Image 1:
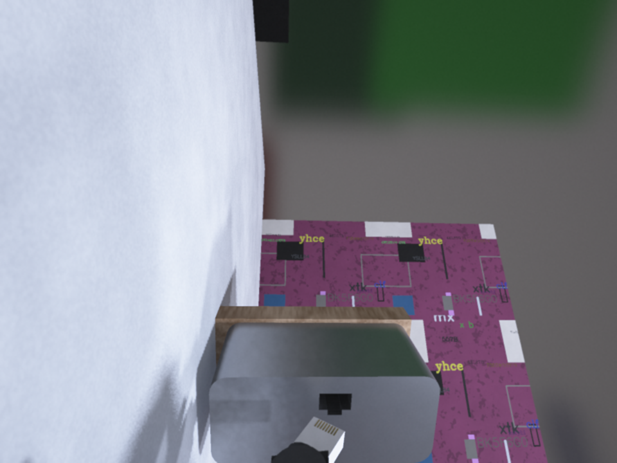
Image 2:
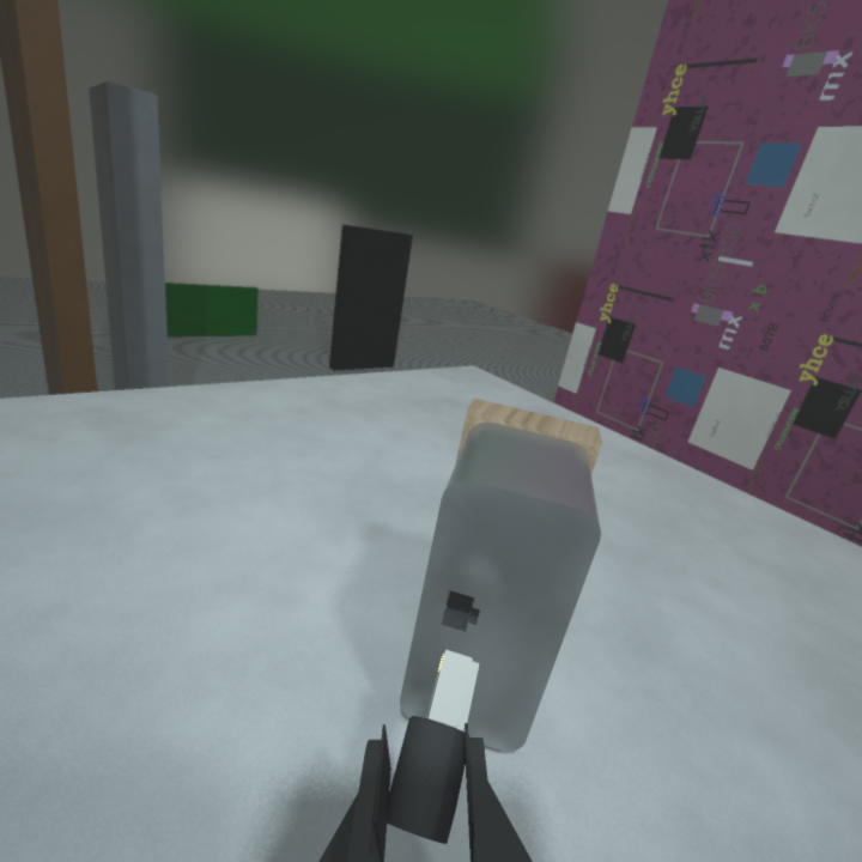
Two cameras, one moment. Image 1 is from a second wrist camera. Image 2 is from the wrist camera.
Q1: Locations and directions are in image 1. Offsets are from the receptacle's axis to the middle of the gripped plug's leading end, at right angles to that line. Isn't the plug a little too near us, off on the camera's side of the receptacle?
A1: No

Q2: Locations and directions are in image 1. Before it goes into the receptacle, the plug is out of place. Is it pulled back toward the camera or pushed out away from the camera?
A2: Pushed out

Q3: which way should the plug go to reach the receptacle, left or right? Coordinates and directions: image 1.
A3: right

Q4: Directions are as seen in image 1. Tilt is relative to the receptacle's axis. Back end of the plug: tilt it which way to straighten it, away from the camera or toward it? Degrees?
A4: Away from the camera, 7°

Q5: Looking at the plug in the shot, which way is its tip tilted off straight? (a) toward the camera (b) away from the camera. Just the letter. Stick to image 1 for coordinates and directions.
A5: b

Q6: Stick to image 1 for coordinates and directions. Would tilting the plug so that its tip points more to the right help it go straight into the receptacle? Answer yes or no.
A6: no

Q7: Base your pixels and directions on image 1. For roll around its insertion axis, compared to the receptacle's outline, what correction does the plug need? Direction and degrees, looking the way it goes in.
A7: Counterclockwise 3°

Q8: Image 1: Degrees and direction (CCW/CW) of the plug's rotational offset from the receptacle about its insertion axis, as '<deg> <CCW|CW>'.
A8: 3 CW
